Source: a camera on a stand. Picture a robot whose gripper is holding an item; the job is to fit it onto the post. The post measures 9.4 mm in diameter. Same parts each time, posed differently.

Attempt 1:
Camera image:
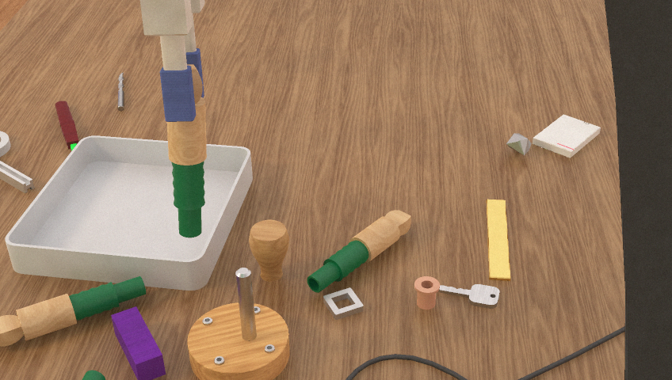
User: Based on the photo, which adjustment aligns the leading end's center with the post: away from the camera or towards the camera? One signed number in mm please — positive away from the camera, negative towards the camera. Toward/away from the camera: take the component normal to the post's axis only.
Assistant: -13

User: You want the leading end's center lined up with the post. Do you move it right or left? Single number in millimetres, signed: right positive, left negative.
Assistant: 29
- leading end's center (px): (190, 232)
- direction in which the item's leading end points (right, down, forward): [-0.05, 0.88, 0.47]

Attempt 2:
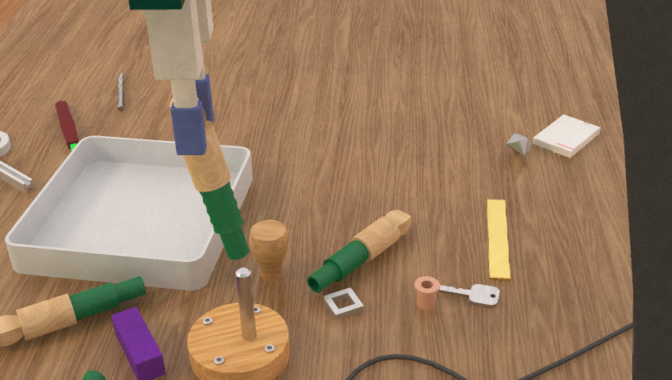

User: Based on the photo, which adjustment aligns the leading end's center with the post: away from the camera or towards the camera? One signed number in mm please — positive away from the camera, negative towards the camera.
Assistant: 0

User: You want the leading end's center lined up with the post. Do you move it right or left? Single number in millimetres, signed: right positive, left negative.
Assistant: 2
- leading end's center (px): (238, 253)
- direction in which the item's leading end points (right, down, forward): [0.24, 0.85, 0.47]

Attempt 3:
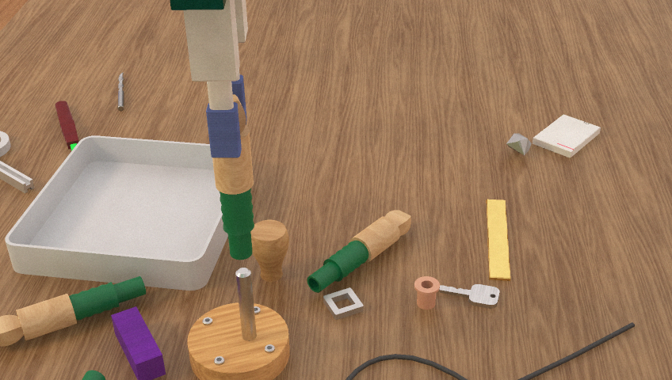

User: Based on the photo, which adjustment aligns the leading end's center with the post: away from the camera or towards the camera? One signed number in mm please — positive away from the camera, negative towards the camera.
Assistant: 0

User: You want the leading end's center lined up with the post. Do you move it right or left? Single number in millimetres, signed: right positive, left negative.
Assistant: 0
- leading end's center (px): (241, 253)
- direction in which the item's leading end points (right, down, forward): [0.02, 0.82, 0.56]

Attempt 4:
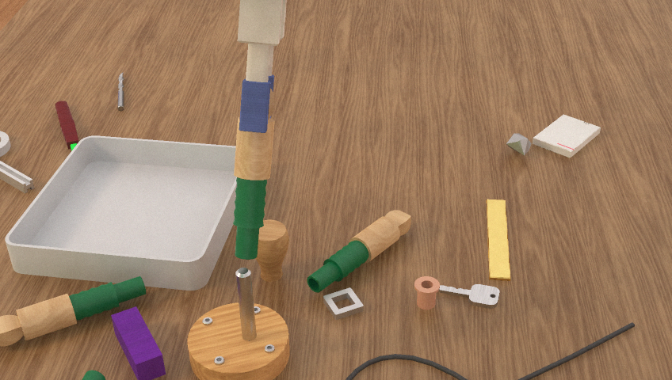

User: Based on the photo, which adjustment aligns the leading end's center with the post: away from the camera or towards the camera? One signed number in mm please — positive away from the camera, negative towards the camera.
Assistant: -4

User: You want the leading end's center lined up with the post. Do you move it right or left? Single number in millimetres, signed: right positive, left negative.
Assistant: -3
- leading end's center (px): (246, 256)
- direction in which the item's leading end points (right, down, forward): [-0.10, 0.97, 0.24]

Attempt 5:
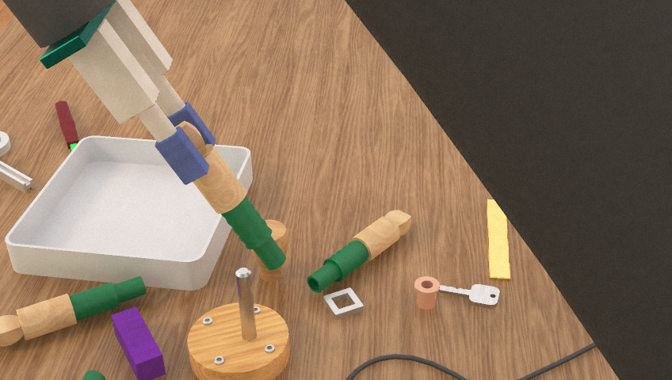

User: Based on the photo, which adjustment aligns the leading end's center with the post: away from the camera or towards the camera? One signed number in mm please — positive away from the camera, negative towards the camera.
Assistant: 3

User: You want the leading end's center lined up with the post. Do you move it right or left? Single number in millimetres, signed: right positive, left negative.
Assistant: -21
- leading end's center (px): (277, 262)
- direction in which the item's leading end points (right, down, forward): [0.50, 0.75, 0.44]

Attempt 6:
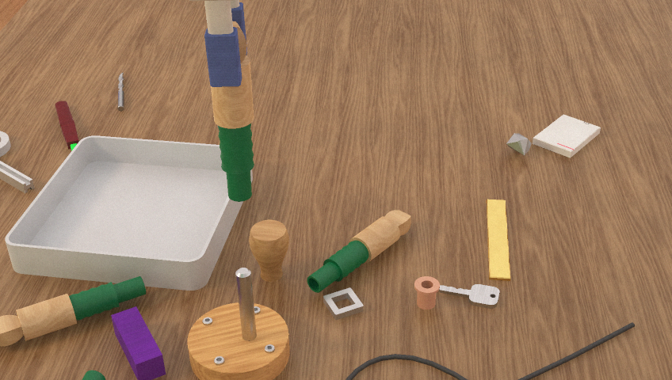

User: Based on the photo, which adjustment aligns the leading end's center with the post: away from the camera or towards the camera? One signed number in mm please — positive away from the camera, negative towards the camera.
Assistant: -1

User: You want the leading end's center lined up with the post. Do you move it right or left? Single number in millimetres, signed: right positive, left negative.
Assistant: -3
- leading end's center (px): (240, 195)
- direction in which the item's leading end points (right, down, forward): [0.01, 0.83, 0.56]

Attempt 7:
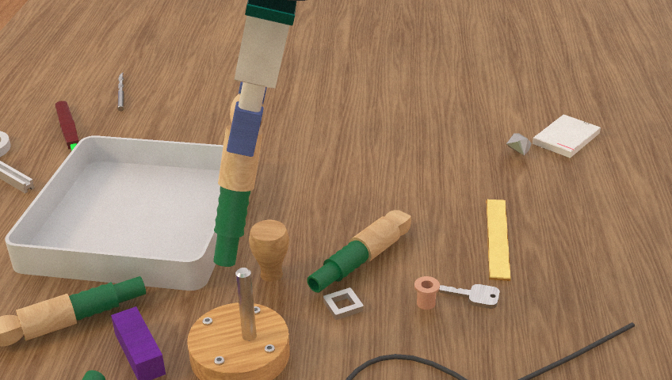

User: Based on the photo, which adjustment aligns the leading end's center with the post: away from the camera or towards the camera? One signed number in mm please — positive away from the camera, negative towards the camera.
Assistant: -6

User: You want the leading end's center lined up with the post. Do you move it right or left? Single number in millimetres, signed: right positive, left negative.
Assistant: 11
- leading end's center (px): (224, 262)
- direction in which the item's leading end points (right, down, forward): [-0.18, 0.94, 0.30]
